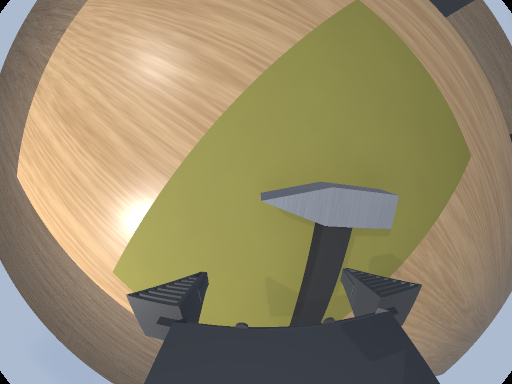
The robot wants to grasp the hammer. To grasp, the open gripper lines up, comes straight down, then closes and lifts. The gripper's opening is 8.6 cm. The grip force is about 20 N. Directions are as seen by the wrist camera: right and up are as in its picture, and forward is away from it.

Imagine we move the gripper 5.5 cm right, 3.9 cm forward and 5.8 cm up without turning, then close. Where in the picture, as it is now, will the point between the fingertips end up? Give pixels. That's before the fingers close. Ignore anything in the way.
[337, 186]

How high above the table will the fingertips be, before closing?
0.9 cm

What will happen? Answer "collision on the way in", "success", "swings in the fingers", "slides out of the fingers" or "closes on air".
collision on the way in
